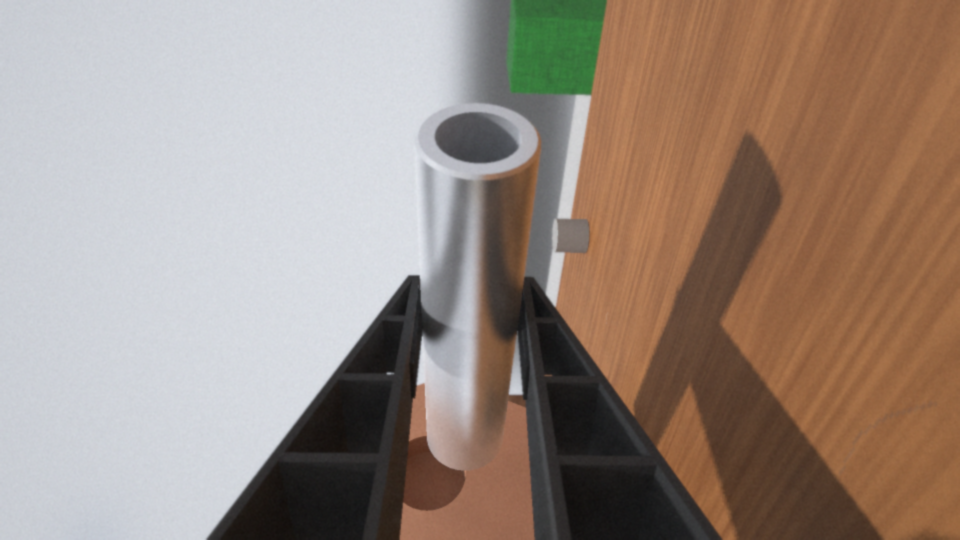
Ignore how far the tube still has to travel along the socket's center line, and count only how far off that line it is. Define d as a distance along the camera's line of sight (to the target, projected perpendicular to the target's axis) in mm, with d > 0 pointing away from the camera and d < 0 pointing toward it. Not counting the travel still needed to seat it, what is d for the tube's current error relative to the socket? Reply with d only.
2
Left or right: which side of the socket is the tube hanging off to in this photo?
right
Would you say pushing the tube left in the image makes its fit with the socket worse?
No
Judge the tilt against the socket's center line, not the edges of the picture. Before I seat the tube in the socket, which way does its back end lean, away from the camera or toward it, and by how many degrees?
Away from the camera, by 6.9 degrees.
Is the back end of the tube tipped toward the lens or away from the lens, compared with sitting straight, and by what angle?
Away from the lens, 6.9°
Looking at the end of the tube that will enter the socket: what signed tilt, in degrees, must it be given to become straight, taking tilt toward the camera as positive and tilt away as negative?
-6.9°
